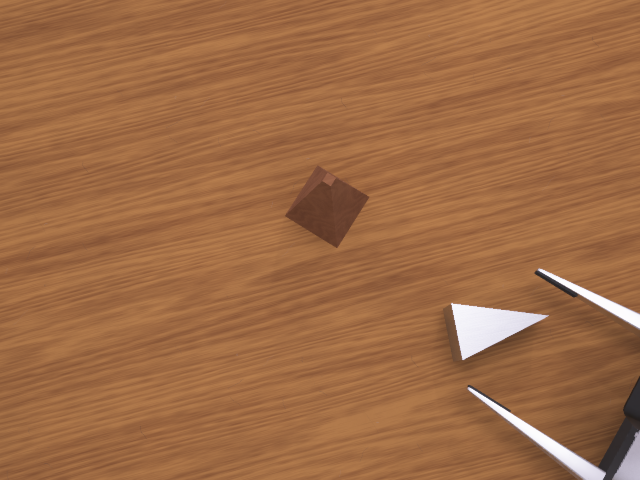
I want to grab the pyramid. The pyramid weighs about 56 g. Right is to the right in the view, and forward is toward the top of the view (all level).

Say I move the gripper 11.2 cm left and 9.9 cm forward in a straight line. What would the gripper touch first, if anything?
The triangular steel block
